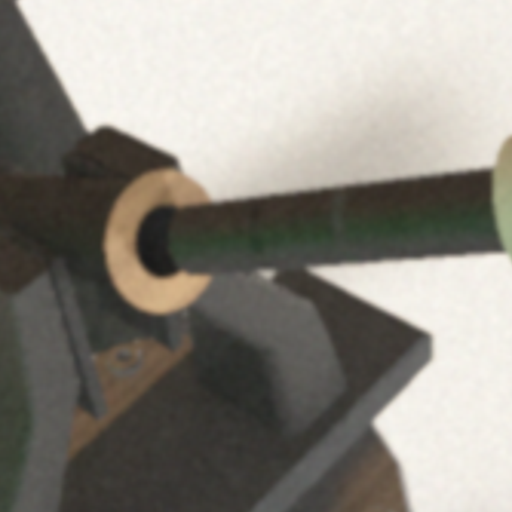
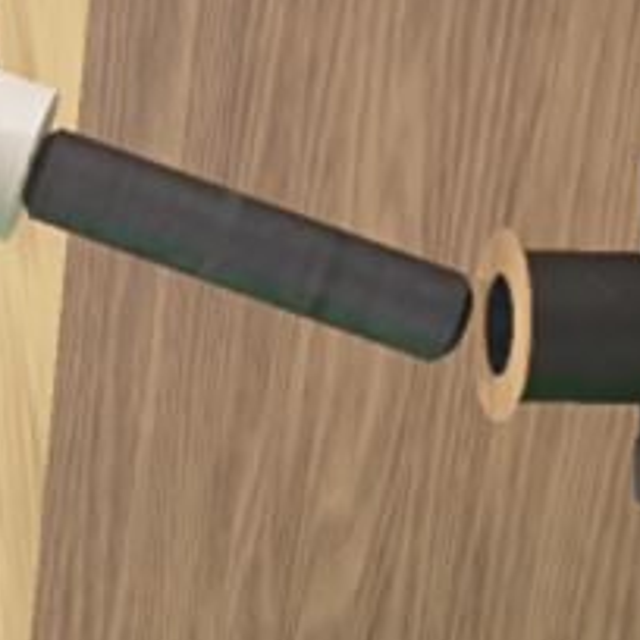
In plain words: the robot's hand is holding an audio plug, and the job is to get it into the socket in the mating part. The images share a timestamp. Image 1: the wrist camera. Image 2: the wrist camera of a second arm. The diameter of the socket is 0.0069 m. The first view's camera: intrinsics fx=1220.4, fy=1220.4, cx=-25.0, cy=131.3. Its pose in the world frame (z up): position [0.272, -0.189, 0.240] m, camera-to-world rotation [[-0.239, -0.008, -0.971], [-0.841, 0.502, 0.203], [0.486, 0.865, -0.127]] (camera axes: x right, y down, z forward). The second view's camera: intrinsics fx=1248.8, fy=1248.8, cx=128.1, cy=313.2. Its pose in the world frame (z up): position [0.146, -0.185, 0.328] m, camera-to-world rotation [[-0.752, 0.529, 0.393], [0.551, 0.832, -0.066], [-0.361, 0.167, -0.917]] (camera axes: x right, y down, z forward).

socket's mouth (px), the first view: [164, 241]
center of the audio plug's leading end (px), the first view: [182, 241]
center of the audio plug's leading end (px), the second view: [459, 322]
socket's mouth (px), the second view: [499, 325]
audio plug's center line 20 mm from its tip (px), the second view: [175, 219]
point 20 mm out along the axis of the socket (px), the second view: [196, 317]
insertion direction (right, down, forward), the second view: [1.00, 0.03, 0.00]
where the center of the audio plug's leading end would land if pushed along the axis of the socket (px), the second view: [498, 323]
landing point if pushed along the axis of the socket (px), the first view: [164, 238]
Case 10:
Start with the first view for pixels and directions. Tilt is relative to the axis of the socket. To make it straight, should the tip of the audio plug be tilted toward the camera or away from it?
The tip should be tilted 14° away from the camera.
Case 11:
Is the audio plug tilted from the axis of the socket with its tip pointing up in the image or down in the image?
down
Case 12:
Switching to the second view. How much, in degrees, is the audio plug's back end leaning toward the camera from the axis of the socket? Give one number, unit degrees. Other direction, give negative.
1
